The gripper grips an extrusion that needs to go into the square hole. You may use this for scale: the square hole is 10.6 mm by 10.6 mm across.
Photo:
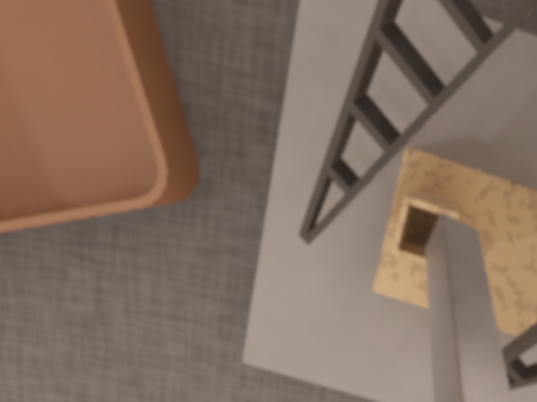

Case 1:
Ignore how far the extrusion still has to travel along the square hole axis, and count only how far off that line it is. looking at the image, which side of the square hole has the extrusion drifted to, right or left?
right
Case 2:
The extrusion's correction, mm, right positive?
-7 mm
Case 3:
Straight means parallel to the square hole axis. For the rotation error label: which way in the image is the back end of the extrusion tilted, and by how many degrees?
Right, 4.1°
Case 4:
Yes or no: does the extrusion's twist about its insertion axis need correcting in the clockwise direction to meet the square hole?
No
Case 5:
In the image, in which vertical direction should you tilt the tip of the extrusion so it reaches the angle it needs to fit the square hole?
Down
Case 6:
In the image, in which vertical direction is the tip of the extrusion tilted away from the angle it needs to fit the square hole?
Up
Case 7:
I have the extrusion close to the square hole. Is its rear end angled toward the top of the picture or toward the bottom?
Bottom
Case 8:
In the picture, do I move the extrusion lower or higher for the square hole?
Move it higher in the picture.
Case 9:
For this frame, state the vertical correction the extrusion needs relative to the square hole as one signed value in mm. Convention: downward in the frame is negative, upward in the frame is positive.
+1 mm
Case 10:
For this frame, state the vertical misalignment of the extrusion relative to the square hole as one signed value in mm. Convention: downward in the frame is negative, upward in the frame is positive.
-1 mm
